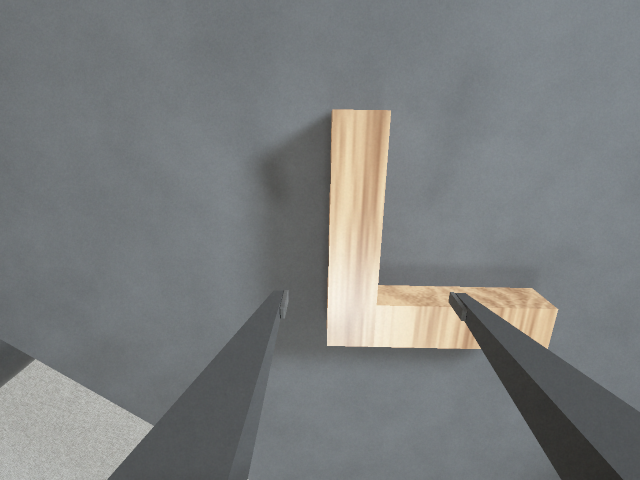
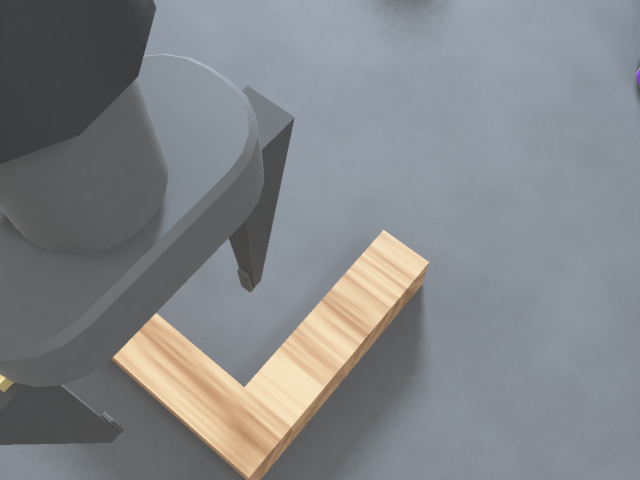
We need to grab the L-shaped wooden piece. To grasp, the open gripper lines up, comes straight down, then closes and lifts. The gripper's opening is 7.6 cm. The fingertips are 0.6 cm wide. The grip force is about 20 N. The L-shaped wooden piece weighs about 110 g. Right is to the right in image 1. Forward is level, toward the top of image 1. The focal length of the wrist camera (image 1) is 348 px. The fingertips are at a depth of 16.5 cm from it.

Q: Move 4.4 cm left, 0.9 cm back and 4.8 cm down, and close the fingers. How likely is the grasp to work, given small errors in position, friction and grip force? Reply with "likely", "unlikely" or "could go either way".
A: unlikely
